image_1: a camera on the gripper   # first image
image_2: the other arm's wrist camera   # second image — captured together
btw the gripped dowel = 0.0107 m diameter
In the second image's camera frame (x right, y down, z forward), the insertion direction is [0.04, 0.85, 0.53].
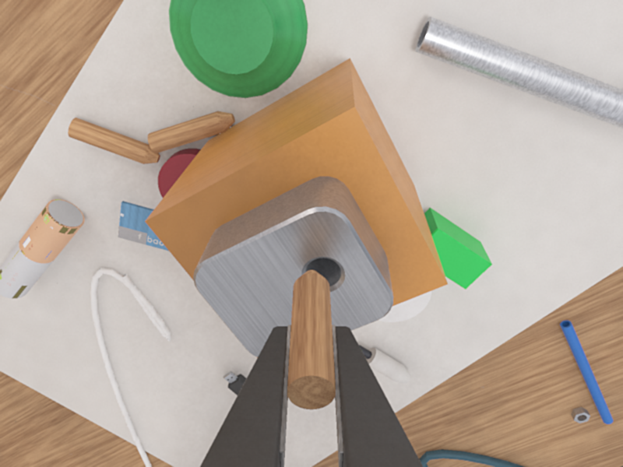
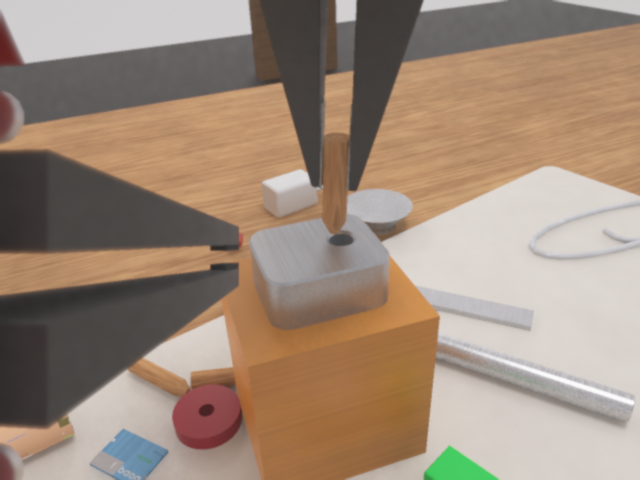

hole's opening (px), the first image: x=323, y=275
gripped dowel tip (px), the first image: x=311, y=275
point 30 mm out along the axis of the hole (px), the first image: x=319, y=342
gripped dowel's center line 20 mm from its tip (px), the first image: x=311, y=318
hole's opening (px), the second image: x=341, y=237
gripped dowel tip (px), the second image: x=333, y=231
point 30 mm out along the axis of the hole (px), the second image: x=340, y=177
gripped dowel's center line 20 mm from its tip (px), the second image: x=335, y=192
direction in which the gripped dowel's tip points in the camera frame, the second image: [-0.02, 0.84, 0.54]
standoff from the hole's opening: 2.2 mm
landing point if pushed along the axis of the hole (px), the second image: x=333, y=236
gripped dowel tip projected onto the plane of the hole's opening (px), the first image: x=311, y=271

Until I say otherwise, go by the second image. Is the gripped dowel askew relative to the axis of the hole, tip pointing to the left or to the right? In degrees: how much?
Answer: left, 3°

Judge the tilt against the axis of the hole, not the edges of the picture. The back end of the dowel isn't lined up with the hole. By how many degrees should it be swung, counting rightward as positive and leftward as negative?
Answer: -3°

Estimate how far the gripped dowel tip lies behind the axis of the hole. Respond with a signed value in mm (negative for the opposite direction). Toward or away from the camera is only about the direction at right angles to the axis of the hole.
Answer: +1.7

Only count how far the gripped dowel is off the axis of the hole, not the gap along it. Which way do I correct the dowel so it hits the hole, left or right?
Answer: right

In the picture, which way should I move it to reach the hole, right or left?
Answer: right
